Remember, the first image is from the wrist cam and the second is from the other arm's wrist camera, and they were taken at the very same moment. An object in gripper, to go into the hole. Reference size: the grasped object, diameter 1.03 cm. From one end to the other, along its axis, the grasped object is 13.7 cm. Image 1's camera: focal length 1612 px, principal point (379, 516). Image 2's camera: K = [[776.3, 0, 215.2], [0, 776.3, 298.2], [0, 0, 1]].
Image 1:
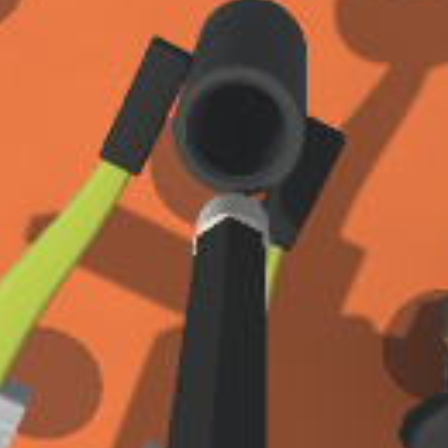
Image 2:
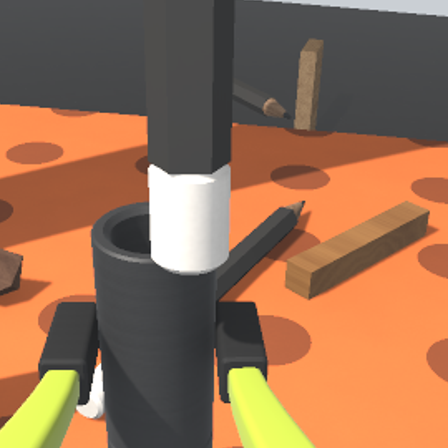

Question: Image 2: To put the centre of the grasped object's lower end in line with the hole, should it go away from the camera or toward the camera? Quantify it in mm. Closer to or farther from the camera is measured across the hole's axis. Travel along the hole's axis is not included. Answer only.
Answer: 12 mm away

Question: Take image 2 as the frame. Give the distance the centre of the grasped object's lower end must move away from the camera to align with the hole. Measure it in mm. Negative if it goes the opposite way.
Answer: 12

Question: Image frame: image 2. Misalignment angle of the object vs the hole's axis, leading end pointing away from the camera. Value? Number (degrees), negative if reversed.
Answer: -4

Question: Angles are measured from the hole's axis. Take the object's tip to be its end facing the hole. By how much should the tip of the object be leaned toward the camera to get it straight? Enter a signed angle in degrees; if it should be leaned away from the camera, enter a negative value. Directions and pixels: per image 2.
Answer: -4°

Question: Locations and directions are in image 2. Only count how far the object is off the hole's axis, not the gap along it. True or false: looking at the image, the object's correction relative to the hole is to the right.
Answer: False

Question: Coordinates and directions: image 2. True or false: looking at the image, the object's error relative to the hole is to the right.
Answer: True
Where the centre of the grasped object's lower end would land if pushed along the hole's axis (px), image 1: (233, 223)
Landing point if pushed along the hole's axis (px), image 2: (190, 271)
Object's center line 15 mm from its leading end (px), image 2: (189, 151)
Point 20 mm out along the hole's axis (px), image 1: (232, 172)
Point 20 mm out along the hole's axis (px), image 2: (150, 95)
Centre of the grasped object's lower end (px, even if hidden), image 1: (233, 227)
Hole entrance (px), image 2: (154, 228)
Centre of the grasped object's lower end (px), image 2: (190, 260)
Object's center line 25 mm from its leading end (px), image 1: (230, 276)
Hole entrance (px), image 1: (239, 132)
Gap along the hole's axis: 2 mm

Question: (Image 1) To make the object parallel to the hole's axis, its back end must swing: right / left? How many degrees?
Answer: 1 degree left

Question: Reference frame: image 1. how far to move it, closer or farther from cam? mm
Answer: closer, 13 mm

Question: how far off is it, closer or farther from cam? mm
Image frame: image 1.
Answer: farther, 13 mm
